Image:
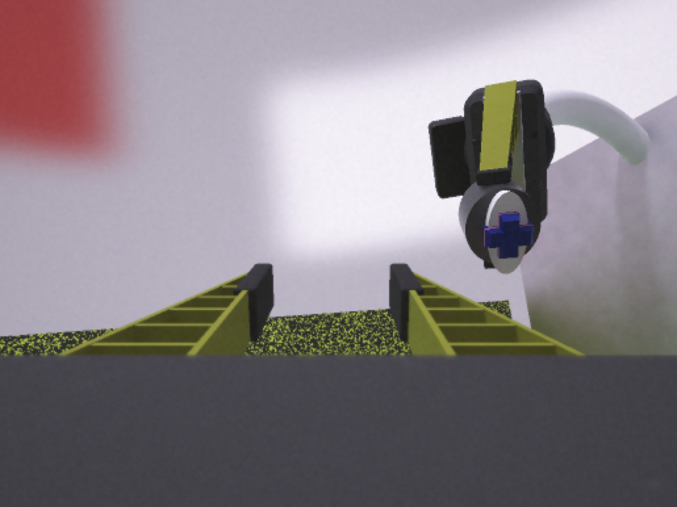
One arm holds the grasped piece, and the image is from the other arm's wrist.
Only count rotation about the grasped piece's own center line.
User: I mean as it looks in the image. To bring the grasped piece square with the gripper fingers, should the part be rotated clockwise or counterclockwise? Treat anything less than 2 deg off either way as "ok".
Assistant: counterclockwise

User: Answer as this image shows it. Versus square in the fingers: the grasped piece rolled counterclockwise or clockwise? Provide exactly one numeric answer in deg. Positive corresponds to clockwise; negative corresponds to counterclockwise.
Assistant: 5

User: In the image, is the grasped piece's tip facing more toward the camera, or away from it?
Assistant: toward
